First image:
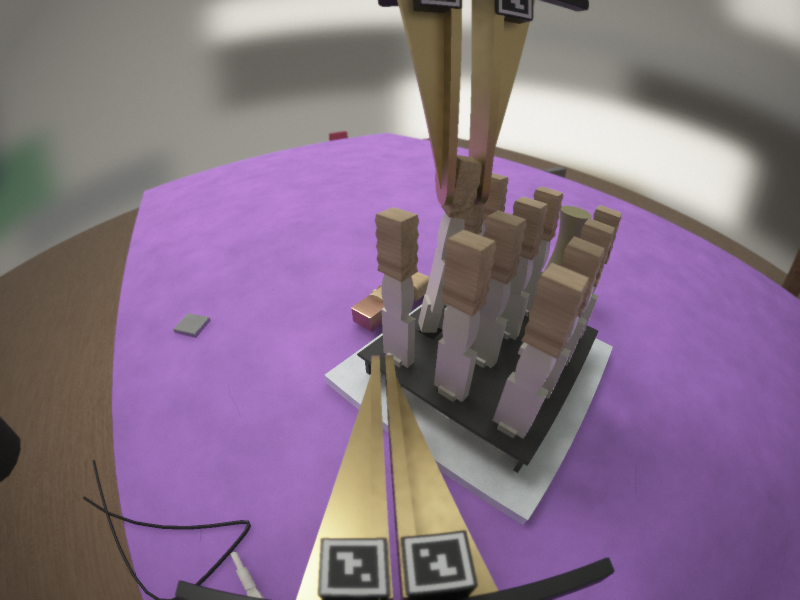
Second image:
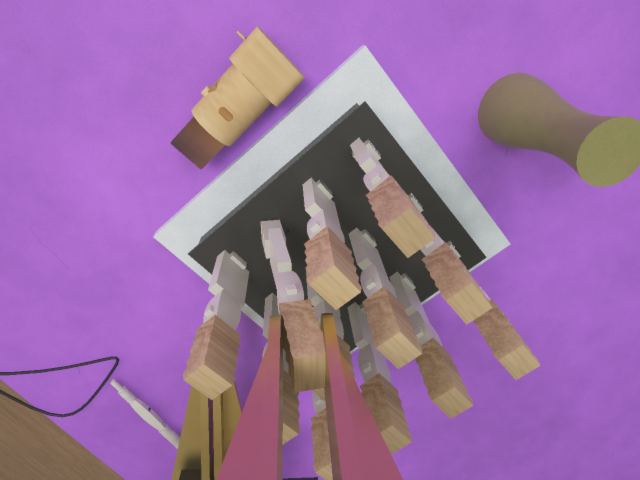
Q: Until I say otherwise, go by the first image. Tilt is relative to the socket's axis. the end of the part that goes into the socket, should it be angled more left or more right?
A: right
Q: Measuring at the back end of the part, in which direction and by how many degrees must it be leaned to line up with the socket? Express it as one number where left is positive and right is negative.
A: +8.7°
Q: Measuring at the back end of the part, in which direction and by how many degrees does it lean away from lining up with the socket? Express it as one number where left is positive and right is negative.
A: -8.7°
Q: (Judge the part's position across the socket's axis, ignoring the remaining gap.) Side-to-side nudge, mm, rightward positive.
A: 2.5 mm
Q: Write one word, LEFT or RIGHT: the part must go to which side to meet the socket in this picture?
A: RIGHT
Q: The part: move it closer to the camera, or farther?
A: Closer
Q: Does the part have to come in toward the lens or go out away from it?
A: in
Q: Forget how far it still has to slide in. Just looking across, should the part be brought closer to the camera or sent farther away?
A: closer
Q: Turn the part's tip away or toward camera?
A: away
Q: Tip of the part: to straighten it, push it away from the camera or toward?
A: Away
